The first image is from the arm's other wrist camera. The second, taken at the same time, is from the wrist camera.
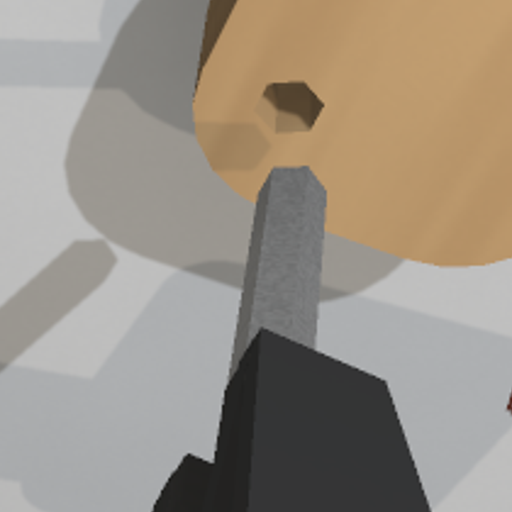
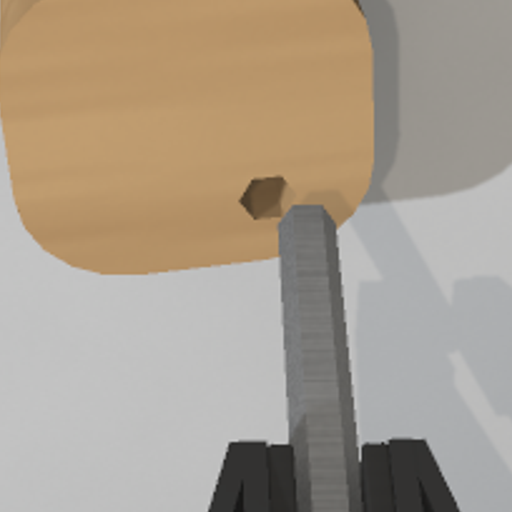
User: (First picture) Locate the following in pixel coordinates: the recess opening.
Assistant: (289, 107)
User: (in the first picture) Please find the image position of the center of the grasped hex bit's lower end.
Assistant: (292, 190)
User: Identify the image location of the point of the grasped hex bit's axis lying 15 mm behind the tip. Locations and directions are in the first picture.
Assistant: (279, 300)
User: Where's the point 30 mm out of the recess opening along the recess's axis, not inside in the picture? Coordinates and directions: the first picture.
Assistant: (274, 373)
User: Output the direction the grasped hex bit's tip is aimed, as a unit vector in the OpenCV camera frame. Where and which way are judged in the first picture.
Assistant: [0.00, -0.39, 0.92]
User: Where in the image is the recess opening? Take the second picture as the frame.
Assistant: (267, 198)
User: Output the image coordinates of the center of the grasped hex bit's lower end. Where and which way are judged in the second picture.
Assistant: (306, 221)
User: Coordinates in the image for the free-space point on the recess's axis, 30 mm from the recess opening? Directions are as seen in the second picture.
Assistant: (316, 415)
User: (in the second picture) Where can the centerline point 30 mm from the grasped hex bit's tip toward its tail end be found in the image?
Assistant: (326, 480)
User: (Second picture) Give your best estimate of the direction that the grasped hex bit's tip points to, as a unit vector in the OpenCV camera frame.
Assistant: [0.00, -0.55, 0.84]
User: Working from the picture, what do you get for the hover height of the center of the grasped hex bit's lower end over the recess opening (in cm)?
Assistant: 0.7 cm
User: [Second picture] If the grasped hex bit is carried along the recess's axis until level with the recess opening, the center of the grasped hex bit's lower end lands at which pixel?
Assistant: (295, 180)
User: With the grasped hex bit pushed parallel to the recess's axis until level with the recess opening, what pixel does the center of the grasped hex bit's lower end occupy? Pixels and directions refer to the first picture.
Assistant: (295, 140)
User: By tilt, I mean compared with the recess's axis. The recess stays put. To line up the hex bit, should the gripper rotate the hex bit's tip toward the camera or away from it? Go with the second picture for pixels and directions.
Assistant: Rotate the tip 4° away from the camera.
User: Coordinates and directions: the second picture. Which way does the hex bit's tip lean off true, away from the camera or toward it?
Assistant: Toward
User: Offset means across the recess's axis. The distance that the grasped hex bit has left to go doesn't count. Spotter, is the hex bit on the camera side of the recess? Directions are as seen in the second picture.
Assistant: Yes
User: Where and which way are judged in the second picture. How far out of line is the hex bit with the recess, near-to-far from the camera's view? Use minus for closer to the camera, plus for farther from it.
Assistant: -1 mm
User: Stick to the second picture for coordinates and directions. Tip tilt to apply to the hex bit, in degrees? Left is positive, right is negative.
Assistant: +7°
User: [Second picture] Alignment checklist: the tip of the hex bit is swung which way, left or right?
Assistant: right
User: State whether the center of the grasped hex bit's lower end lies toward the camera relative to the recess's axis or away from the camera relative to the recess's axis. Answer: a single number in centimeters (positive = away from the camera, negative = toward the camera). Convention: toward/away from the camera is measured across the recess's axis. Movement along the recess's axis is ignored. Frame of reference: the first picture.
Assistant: +0.3
